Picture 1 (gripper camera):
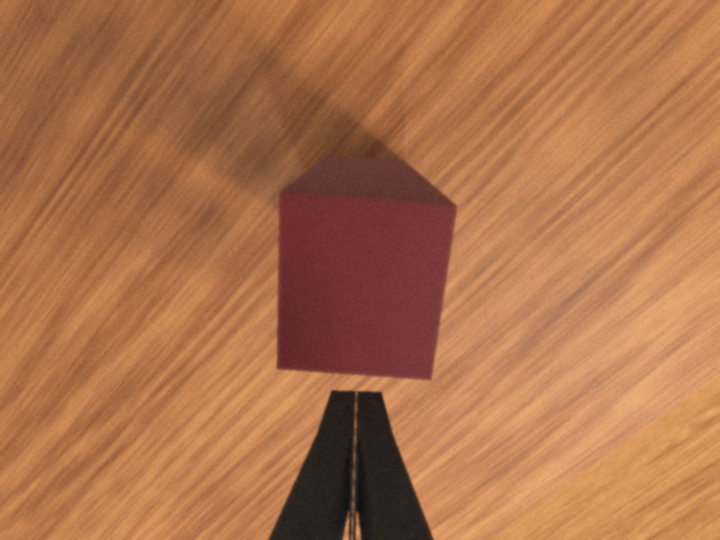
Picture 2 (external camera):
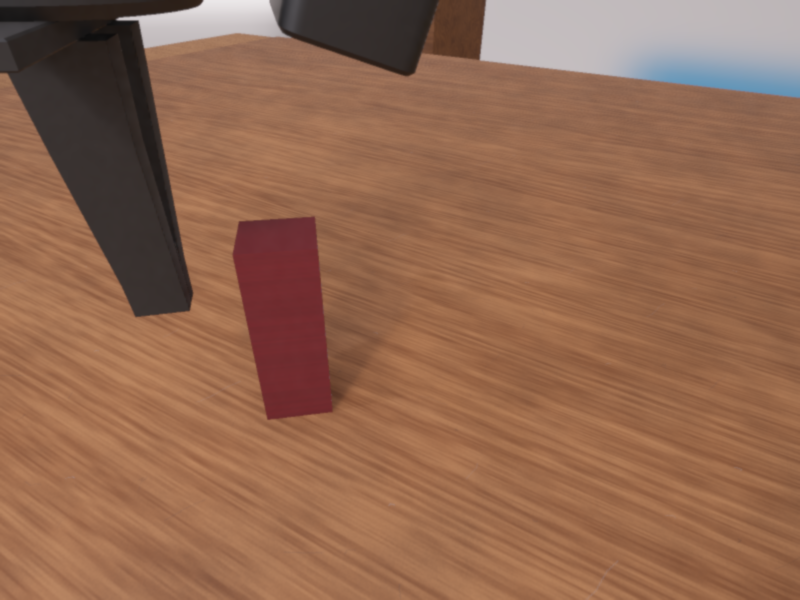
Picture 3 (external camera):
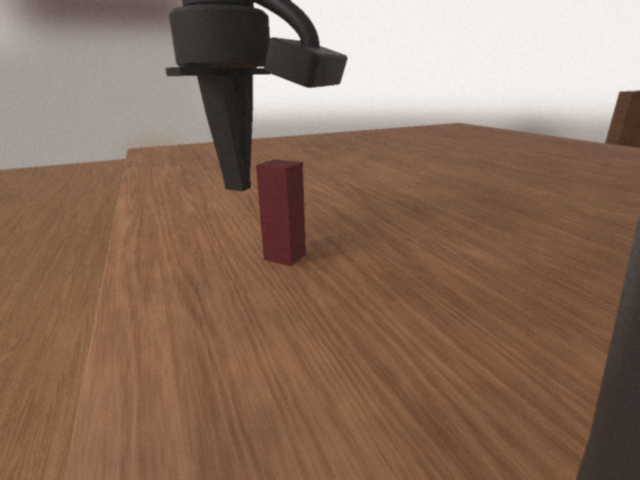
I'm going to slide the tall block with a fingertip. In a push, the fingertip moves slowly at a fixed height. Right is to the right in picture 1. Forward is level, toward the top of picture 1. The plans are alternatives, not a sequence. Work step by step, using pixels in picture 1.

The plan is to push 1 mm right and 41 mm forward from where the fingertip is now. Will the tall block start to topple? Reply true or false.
Center of mass: (362, 229)
Path: (355, 424) to (359, 275)
The push is 63 mm up, and the edge of the base is 15 mm past the center of mass.
Tipping takes table friction over about 0.2, and most tables have more.
Answer: true

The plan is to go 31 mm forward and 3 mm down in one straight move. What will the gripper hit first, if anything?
Path of the gripper's tip: (355, 424) to (356, 308)
Height above the table: 63 mm to 60 mm
After 22 mm, a finger hits the tall block at (415, 378).
Answer: The tall block

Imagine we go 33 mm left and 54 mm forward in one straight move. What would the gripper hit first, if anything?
Path of the gripper's tip: (355, 424) to (204, 221)
Height above the table: 63 mm to 63 mm
After 27 mm, a finger hits the tall block at (331, 371).
Answer: The tall block
